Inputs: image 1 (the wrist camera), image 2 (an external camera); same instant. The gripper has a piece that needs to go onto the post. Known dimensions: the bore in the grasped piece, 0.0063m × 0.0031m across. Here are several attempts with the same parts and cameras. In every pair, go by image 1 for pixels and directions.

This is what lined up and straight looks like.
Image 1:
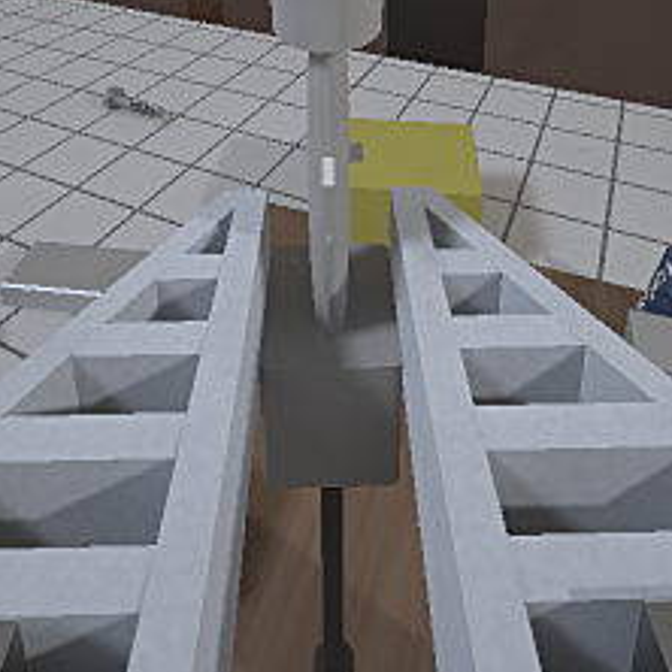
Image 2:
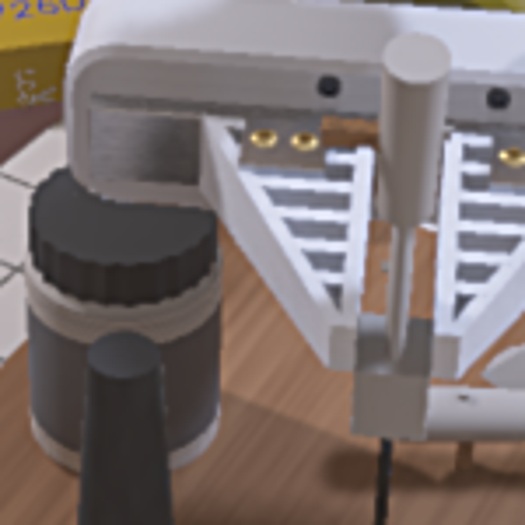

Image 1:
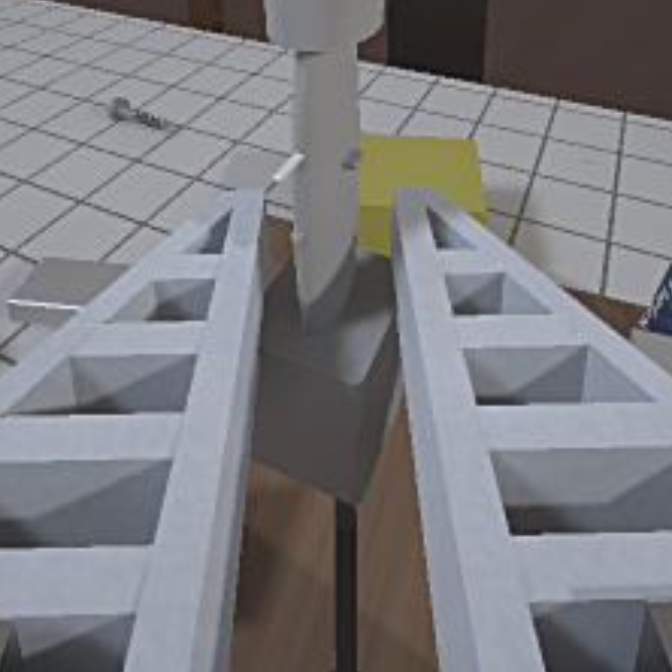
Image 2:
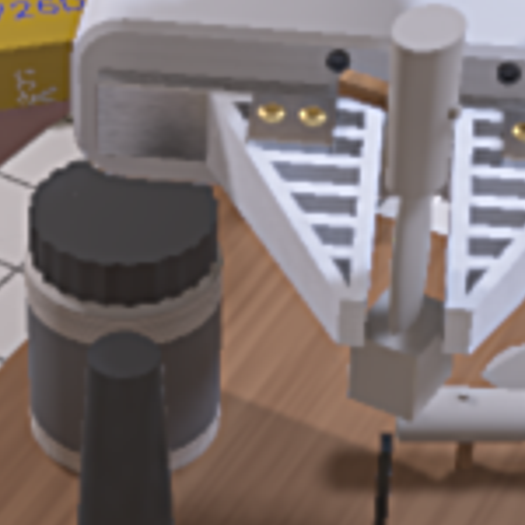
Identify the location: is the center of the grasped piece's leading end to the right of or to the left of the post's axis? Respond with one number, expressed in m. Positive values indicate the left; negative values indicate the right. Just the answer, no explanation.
0.0016
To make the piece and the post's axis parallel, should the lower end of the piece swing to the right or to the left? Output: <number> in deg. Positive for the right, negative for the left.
0
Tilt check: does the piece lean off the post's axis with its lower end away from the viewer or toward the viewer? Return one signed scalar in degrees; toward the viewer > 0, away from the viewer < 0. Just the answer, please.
0
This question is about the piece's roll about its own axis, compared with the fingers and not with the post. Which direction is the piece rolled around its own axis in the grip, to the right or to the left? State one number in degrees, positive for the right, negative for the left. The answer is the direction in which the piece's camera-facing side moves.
-25

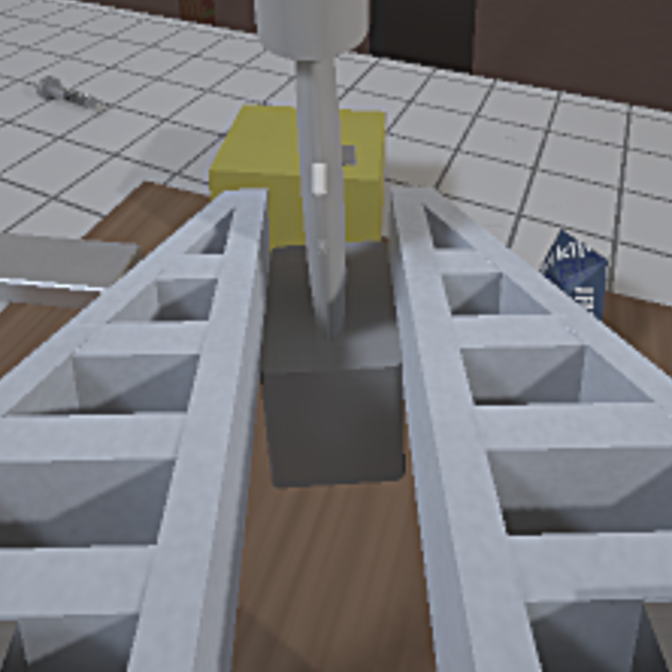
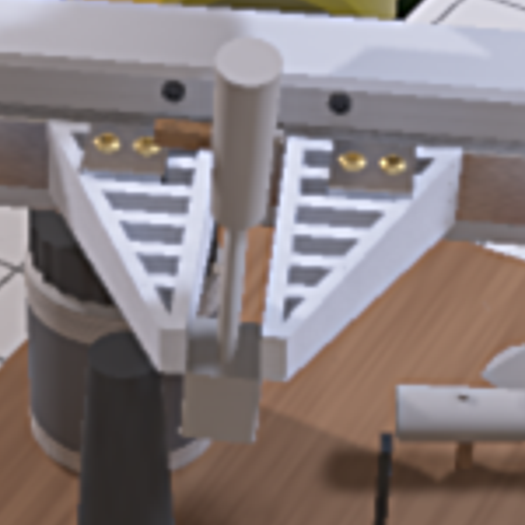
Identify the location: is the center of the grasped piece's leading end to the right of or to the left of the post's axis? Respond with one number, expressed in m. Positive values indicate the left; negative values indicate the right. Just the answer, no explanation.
-0.0310
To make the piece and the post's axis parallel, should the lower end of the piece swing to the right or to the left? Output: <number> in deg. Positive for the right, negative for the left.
-3
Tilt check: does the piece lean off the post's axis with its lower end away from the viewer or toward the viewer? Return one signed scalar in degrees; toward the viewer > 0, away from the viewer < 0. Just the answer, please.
-1
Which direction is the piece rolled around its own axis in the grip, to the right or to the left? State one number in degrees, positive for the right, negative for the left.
1
